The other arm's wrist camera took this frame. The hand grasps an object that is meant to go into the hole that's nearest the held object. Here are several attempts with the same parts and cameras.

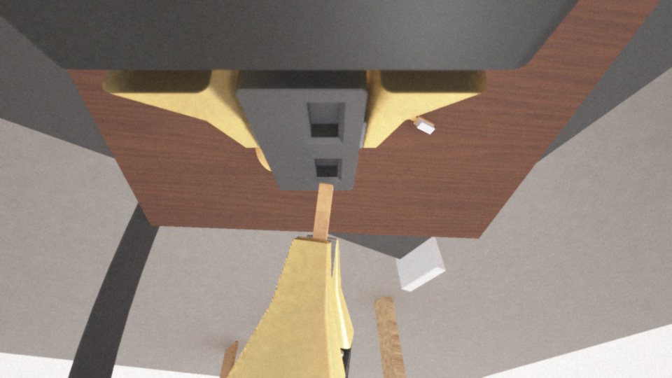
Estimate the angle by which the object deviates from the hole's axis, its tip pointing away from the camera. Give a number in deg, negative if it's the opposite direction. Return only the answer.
-16
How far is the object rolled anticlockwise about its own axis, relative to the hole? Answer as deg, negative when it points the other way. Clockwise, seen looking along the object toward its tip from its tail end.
-1
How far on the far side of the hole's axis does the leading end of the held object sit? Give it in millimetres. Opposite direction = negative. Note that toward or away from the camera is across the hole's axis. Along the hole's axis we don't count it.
2.0
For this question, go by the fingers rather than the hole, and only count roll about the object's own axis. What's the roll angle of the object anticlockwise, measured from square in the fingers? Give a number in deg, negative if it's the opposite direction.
-8
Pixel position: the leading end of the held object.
[326, 185]

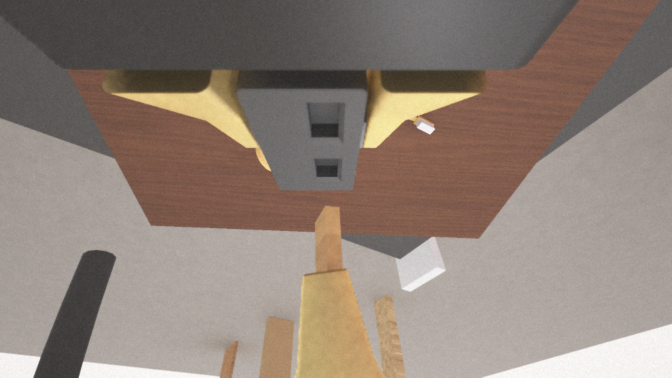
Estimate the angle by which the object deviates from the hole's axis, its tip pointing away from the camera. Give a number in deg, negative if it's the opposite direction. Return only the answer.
9
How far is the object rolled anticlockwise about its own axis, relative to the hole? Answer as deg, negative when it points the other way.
-18
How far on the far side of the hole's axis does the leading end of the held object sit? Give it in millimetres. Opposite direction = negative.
-4.9
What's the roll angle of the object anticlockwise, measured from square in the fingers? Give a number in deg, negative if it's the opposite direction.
-18
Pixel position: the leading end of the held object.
[326, 214]

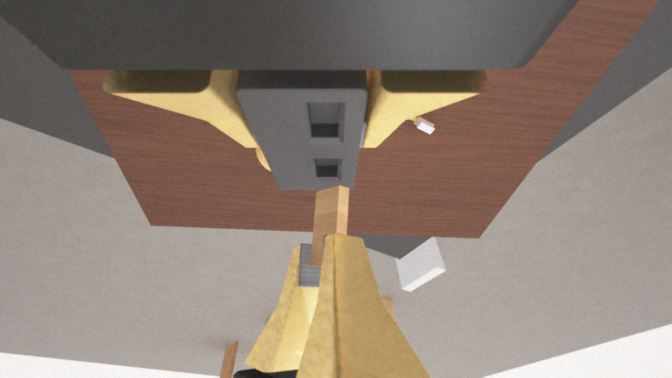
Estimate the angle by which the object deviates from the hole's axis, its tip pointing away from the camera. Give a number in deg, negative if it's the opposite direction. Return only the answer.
-6
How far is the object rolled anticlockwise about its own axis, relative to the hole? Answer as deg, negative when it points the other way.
-40
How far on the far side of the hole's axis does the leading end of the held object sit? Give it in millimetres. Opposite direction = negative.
2.8
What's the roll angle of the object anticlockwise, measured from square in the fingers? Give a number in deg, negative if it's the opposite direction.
-6
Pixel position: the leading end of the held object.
[332, 189]
